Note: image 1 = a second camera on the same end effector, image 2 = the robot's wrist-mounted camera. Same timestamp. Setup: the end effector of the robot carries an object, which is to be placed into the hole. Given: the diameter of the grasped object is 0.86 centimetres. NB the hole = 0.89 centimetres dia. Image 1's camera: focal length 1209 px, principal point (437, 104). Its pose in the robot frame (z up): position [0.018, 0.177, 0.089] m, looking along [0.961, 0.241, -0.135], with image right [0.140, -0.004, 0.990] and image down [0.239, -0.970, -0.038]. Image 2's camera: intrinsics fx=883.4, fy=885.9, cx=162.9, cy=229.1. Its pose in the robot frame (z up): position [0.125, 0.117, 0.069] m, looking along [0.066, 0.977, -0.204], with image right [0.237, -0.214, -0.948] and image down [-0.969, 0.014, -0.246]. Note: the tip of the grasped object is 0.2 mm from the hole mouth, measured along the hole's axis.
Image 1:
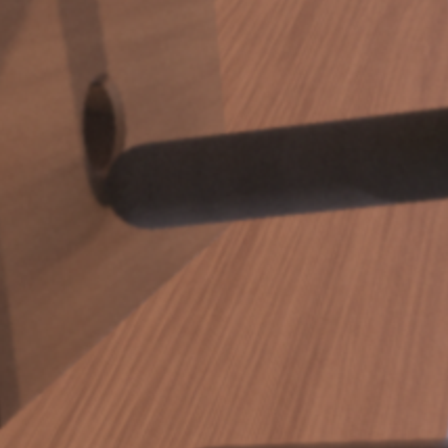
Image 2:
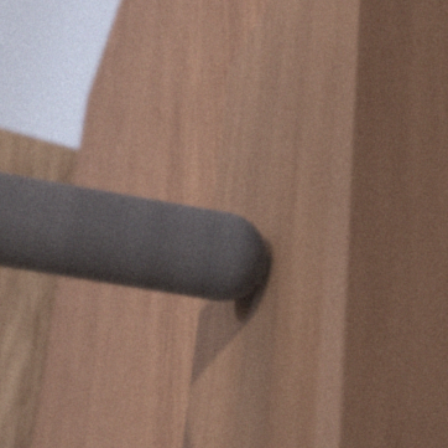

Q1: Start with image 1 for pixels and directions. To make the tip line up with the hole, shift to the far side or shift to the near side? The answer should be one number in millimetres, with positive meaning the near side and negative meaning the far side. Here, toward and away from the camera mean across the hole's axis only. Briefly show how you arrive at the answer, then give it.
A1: Image 1: tip at (110, 190), hole at (105, 126)
Image 2: tip at (264, 263), hole at (243, 279)
Let g be the gap along the axis, d the offset away from image 1's camera, and s the offset downward in image 1
s ≈ 6.3 mm
In image 1 it looks 0.3 mm out along the axis: 0.92 g + 0.39 d - 0.01 s = 0.3
In image 2 it looks -1.9 mm across the axis (down is positive): -0.97 d - 0.24 s = -1.9
Solving: g = 0.2 mm, d = 0.4 mm
Answer: 0.4

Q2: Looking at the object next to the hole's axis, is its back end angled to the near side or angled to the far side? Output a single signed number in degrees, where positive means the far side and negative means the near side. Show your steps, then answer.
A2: If it were straight, the object would be seen about 67° from end-on
It's seen about 63° from end-on
Its back end leans 67 - 63 = 4° to the near side, so its tip points to the far side
Answer: -4

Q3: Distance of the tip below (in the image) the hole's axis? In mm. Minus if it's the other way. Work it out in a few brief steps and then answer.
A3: Tip at (110, 190), hole at (105, 126)
Gap along the axis ≈ 0.2 mm
Pushed straight in, it lands at (108, 190)
Its miss has a component of 64.4 px toward the bottom of the picture
Scale that way ≈ 10.15 px/mm
Offset = 64.4 / 10.15 = 6.3 mm
Answer: 6.3

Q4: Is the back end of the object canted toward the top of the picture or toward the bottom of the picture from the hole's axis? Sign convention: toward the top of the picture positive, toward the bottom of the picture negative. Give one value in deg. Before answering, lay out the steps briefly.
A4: Tip at (110, 190)
30 mm back along its center line: (406, 157)
If it were straight, that would be at (412, 181)
The difference has a component of 24.8 px toward the top of the picture
At about 10.59 px/mm, that's 24.8 / 10.59 = 2.3 mm
Its back end leans asin(2.3 / 30) = 4° that way, so its tip points toward the bottom of the picture
Answer: 4
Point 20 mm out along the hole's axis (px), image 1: (304, 119)
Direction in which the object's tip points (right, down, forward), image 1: [-0.97, 0.12, 0.20]
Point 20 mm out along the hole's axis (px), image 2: (54, 231)
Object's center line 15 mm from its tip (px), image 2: (111, 238)
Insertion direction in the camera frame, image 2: [0.95, 0.25, 0.20]
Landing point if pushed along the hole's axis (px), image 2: (266, 264)

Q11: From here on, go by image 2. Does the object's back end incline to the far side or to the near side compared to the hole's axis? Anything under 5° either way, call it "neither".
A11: neither
